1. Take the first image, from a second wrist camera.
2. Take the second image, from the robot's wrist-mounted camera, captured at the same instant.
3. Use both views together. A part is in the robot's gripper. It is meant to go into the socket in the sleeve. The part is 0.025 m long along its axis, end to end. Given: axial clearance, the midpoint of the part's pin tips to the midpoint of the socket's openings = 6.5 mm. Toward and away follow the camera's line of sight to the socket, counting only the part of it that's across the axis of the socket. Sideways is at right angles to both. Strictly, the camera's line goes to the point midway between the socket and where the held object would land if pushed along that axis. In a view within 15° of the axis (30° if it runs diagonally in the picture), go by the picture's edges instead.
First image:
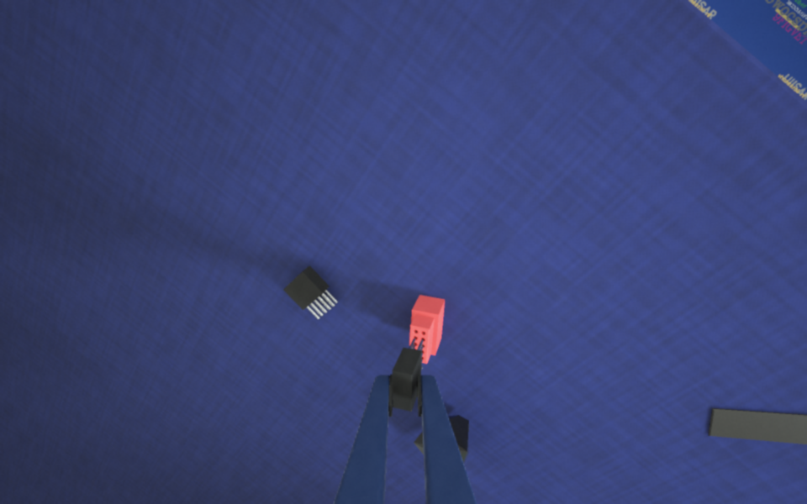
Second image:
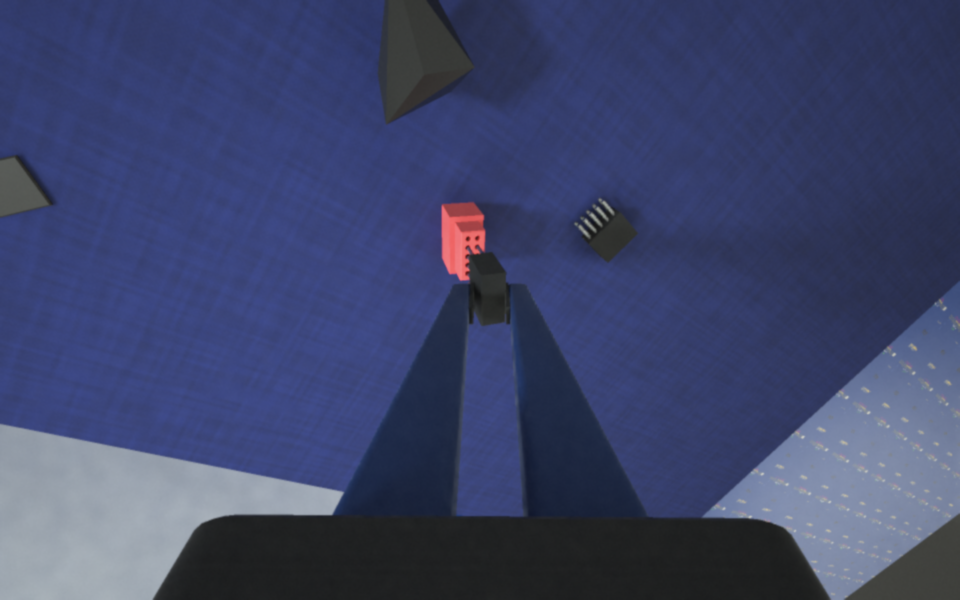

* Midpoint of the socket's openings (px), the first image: (418, 345)
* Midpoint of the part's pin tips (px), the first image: (417, 353)
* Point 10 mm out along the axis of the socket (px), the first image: (412, 358)
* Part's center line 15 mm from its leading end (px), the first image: (408, 375)
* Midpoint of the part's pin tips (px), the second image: (473, 265)
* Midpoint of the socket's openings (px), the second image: (472, 256)
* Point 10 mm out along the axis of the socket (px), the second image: (479, 268)
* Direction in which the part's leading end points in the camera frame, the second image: [-0.27, -0.50, 0.82]
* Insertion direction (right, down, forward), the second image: [-0.27, -0.50, 0.82]
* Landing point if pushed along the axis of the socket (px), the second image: (469, 258)
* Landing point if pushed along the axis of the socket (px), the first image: (421, 344)
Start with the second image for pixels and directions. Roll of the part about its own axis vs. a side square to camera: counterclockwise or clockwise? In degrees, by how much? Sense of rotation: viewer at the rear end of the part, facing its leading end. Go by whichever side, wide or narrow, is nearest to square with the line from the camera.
26 degrees clockwise
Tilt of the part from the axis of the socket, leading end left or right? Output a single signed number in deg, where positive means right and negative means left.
0
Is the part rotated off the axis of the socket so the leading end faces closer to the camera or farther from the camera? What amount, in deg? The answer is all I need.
0 degrees
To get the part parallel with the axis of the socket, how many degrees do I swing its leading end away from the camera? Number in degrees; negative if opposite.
0
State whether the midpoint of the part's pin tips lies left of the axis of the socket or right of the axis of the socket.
Left
